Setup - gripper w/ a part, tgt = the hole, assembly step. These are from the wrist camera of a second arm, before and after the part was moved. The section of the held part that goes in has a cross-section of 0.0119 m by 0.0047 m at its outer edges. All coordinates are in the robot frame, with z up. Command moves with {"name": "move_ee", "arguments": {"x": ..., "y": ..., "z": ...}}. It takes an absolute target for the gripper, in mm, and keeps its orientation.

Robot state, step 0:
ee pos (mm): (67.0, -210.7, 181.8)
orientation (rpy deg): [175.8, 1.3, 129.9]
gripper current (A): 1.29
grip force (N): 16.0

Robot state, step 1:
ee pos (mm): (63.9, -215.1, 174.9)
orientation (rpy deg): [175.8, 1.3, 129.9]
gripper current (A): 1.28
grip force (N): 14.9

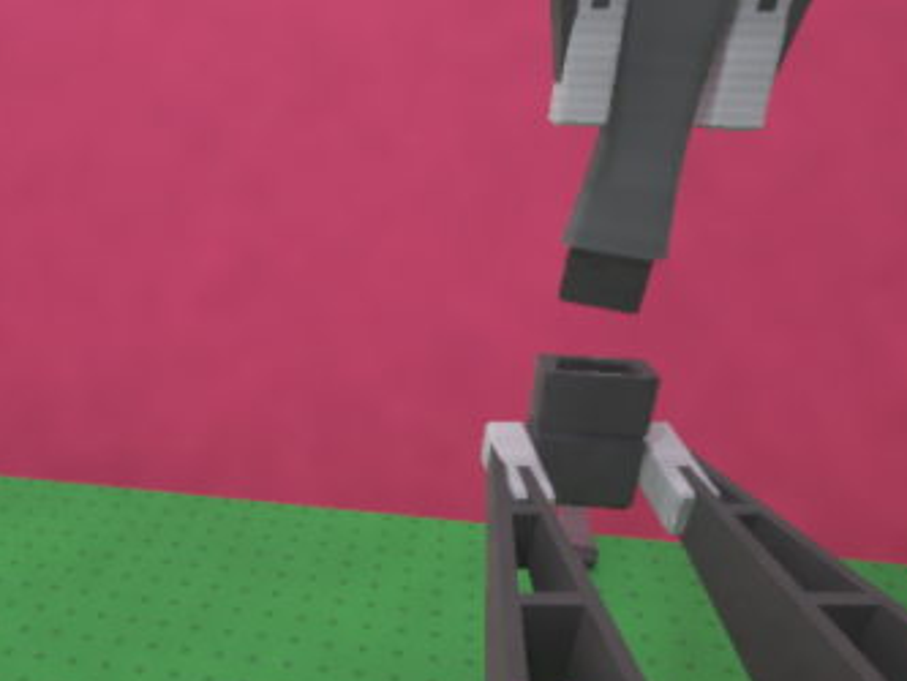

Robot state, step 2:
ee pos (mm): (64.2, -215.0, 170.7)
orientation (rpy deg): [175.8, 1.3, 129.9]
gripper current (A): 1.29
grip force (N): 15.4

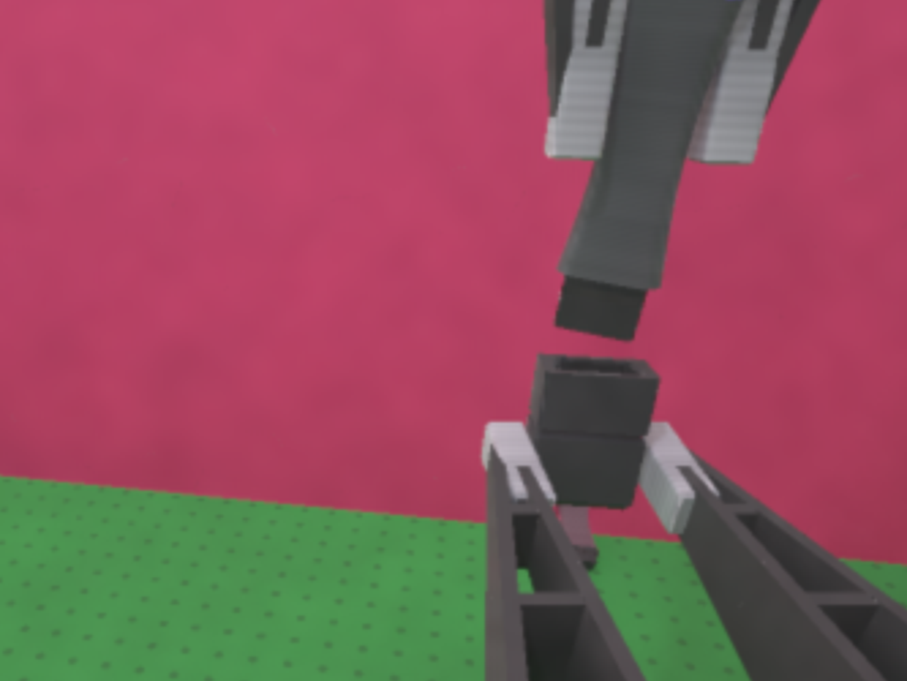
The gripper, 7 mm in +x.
{"name": "move_ee", "arguments": {"x": 71.2, "y": -215.0, "z": 170.7}}
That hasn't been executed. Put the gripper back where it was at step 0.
{"name": "move_ee", "arguments": {"x": 67.0, "y": -210.7, "z": 181.8}}
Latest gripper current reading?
1.29 A
